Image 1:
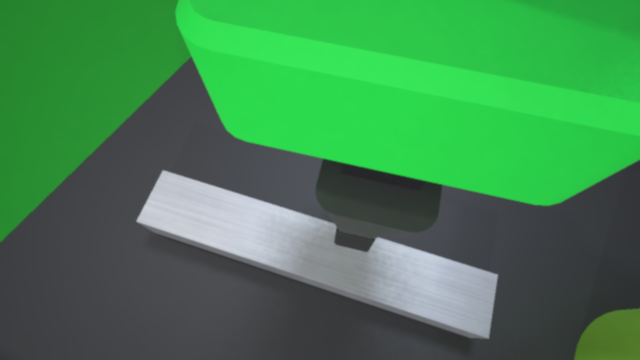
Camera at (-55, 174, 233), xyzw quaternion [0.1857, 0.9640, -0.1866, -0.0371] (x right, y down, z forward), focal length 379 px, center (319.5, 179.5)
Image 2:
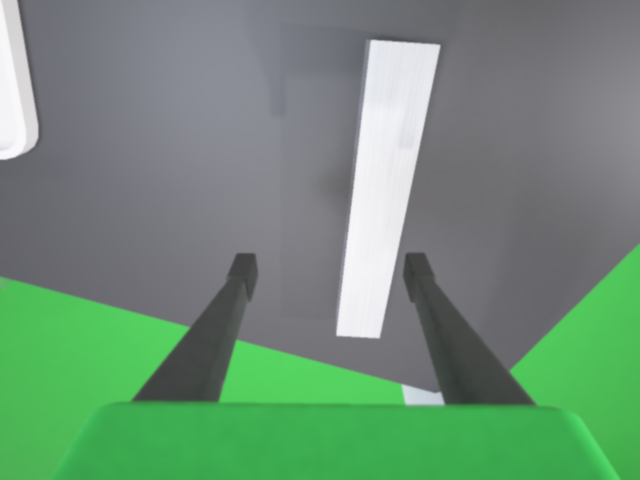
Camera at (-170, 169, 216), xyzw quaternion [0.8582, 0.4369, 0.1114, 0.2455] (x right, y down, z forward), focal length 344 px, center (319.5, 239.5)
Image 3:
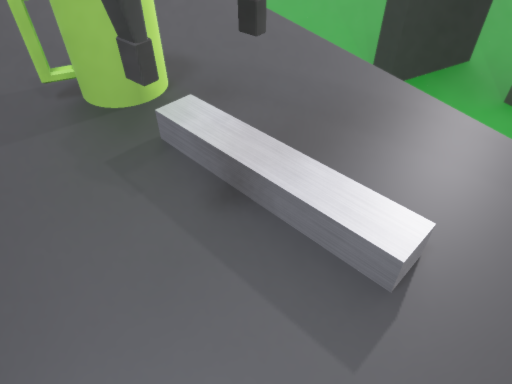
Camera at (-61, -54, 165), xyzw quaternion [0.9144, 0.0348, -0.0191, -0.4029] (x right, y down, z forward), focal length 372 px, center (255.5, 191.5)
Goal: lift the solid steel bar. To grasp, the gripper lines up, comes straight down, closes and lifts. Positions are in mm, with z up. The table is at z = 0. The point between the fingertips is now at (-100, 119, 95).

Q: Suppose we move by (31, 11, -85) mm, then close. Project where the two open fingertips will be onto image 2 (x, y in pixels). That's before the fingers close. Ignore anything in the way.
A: (323, 214) and (418, 213)

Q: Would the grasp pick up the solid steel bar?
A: Yes.

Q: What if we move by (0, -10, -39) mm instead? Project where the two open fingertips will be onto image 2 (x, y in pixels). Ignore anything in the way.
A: (256, 231) and (374, 231)

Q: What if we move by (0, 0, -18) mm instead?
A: (264, 243) and (396, 242)
